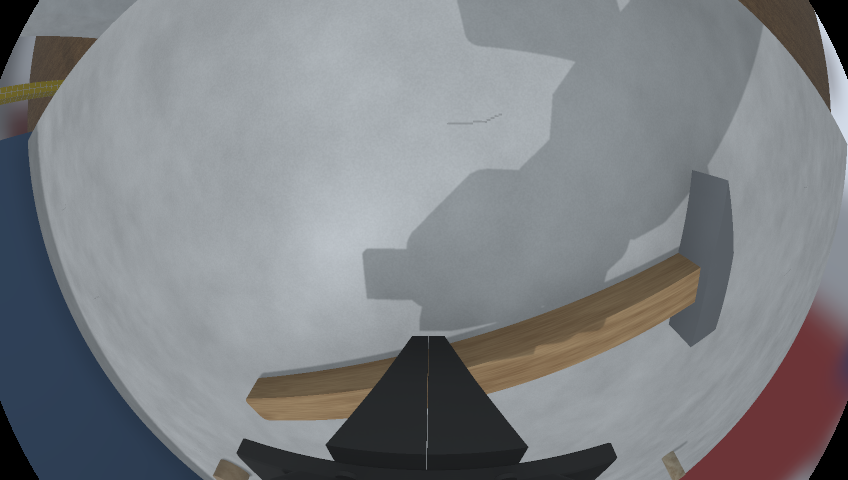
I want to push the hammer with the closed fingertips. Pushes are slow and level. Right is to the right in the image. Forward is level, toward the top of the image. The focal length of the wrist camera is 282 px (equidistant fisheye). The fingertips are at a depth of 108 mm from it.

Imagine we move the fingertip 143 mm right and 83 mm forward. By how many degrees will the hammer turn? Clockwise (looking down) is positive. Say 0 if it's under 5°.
25
